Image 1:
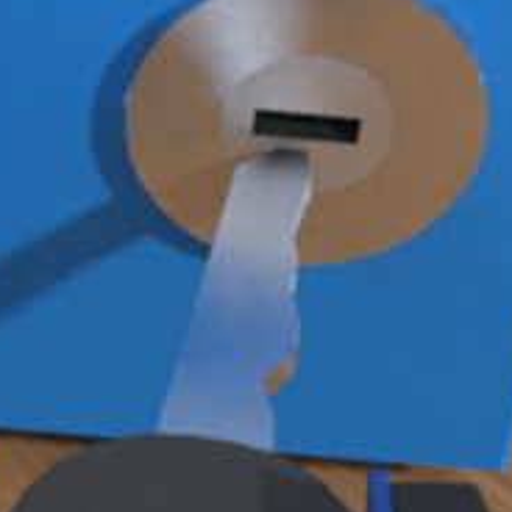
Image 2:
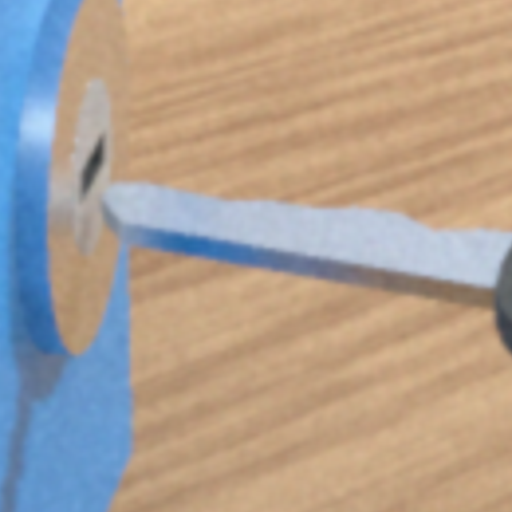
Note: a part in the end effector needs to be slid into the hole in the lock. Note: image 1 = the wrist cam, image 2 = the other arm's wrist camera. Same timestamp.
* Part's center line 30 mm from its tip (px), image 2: (474, 265)
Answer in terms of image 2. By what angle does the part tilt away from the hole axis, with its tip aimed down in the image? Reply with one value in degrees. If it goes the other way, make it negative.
-5
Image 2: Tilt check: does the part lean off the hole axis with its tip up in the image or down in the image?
Up
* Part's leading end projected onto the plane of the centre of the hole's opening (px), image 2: (90, 199)
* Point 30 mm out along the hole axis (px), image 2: (474, 193)
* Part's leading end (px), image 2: (107, 201)
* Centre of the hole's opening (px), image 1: (306, 126)
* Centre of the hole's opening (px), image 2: (91, 167)
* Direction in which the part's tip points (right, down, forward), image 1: [0.21, -0.44, 0.87]
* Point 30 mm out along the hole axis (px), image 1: (326, 400)
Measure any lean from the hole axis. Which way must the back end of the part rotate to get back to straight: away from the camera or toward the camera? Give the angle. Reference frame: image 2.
Away from the camera, 10°
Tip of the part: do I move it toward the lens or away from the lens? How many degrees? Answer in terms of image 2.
Toward the lens, 10°
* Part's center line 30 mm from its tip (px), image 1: (221, 428)
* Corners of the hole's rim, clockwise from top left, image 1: (255, 108), (362, 118), (357, 144), (250, 134)
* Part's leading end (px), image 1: (292, 159)
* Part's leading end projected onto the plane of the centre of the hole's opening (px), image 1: (292, 148)
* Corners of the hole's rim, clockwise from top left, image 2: (103, 129), (104, 160), (79, 206), (79, 174)
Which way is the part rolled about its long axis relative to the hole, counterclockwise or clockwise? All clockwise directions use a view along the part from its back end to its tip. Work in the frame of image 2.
Counterclockwise
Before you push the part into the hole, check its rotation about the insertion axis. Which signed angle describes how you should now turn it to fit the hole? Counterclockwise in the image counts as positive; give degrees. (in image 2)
-6°
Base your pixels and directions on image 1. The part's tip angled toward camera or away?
away
